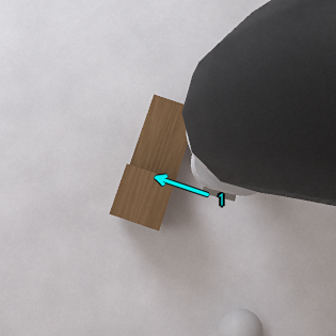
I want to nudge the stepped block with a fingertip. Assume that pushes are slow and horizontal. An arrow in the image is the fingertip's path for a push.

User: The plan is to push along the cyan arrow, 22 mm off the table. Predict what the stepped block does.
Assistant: It slides along with almost no turn.
